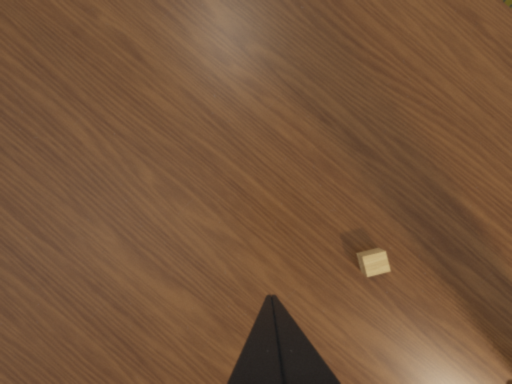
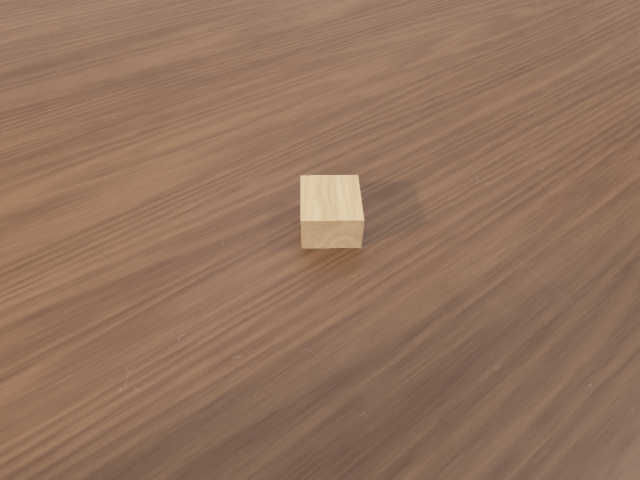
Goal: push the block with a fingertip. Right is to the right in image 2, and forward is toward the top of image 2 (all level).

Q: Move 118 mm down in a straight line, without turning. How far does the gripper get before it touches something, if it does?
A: About 111 mm
